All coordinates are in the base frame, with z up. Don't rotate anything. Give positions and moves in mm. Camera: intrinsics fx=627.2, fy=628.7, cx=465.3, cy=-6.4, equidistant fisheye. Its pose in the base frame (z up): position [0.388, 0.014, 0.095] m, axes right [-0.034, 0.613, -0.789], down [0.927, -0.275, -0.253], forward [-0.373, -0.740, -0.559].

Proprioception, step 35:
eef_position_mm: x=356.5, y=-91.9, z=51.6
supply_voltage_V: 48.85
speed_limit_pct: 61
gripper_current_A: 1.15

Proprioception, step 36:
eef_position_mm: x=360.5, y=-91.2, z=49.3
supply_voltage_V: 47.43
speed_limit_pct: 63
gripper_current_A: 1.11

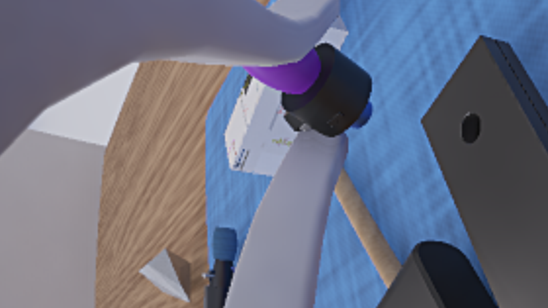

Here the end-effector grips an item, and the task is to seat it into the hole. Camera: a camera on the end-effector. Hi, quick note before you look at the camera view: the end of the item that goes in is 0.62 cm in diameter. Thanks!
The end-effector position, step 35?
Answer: x=356.5, y=-91.9, z=51.6
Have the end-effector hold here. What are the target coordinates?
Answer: x=360.5, y=-91.2, z=49.3
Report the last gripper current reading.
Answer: 1.11 A
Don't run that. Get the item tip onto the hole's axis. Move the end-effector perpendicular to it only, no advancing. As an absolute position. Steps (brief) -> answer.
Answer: Now at x=360.5, y=-91.2, z=49.3
Move by x=-2.2, y=-4.0, z=0.0
x: 360.5 - 2.2 = 358.3
y: -91.2 - 4.0 = -95.2
z: 49.3 + 0.0 = 49.3
So: x=358.3, y=-95.2, z=49.3
